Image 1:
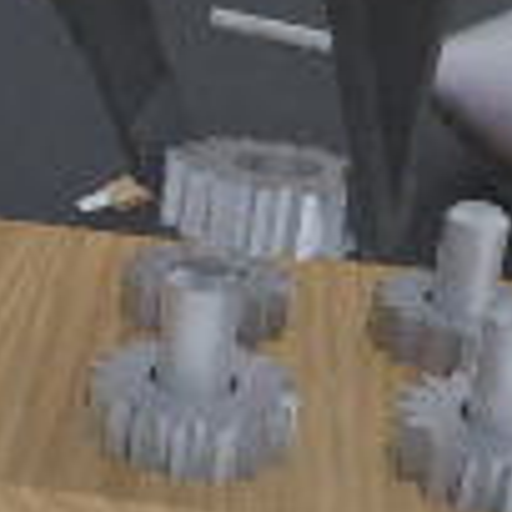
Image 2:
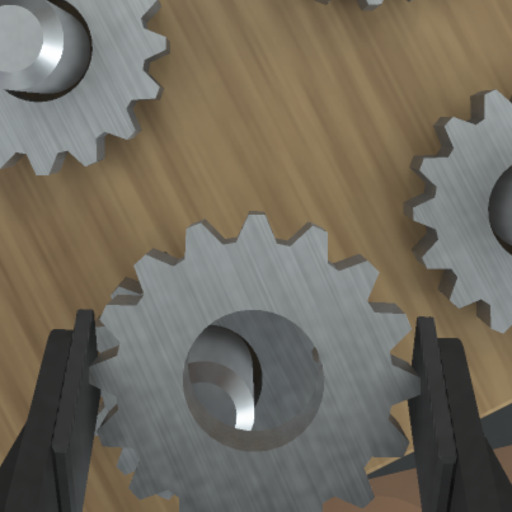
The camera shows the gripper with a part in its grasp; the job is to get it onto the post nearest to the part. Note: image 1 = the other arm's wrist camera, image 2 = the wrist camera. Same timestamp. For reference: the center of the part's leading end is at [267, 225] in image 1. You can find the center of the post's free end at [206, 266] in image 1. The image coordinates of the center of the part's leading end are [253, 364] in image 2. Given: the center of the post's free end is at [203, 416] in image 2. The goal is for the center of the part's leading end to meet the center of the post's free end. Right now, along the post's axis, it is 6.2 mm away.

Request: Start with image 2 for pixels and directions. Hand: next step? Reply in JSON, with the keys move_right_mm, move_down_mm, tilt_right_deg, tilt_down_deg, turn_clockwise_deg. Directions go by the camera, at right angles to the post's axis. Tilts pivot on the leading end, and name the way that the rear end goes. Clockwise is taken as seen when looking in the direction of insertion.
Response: {"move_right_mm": -5.5, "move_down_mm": 7.0, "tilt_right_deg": 1, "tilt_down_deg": 2, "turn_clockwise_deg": 0}
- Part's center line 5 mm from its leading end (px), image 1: [271, 192]
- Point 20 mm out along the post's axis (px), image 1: [222, 134]
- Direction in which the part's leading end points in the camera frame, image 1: [-0.10, 0.95, 0.31]
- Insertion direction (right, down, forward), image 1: [-0.09, 0.93, 0.35]
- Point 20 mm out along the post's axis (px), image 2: [196, 470]
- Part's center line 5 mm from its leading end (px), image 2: [253, 373]
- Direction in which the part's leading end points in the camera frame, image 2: [0.05, 0.03, 1.00]
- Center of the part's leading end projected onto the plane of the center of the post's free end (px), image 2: [253, 352]
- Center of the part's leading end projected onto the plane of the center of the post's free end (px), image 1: [261, 264]
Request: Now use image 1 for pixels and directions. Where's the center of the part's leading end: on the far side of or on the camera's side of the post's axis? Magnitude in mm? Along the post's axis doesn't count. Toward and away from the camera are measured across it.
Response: 3.8 mm to the far side
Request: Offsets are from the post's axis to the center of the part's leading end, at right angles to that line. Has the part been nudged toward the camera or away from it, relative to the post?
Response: Away from it
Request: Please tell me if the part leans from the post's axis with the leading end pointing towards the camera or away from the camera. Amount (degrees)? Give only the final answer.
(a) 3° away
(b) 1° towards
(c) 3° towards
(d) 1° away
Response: c
